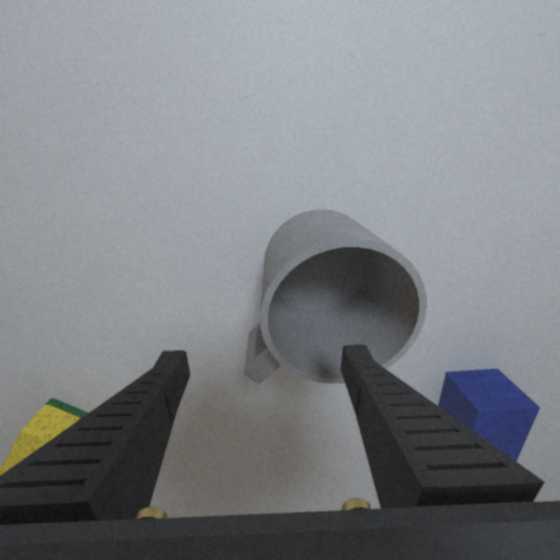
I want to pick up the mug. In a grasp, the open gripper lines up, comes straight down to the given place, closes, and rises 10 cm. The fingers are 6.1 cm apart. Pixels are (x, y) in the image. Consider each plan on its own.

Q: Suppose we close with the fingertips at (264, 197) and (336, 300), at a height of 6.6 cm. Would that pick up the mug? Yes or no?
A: Yes

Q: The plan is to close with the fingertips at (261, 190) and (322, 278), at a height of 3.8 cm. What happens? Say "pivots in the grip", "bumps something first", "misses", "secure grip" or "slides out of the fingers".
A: secure grip

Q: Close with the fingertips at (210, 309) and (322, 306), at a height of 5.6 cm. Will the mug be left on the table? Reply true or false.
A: false

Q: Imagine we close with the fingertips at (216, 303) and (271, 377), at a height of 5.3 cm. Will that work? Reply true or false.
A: true

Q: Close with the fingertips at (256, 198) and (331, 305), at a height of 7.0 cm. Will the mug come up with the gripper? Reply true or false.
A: true

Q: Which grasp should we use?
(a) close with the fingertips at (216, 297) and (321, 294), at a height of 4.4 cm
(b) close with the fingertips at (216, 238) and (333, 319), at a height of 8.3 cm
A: (a)
